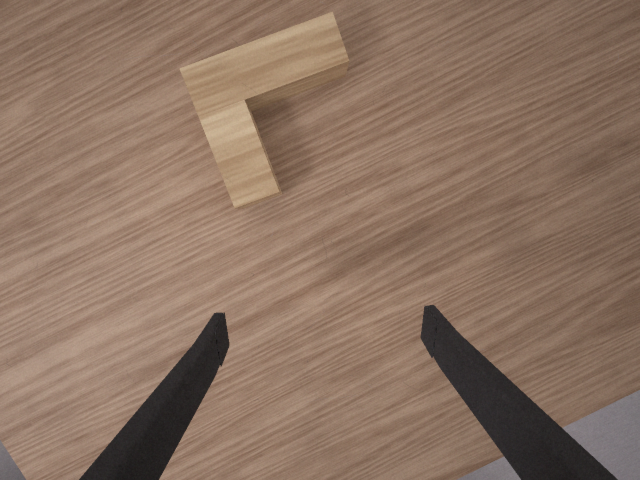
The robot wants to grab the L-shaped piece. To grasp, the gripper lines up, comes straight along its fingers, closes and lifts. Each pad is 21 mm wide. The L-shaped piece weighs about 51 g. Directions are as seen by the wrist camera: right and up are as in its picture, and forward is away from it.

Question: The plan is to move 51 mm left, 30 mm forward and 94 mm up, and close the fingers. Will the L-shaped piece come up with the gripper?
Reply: Yes.

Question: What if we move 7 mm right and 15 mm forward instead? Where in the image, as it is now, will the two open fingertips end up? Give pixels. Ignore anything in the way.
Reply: (247, 321) and (424, 314)

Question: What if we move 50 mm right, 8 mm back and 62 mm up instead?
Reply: (321, 210) and (525, 205)

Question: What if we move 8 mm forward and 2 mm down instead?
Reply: (231, 327) and (416, 320)
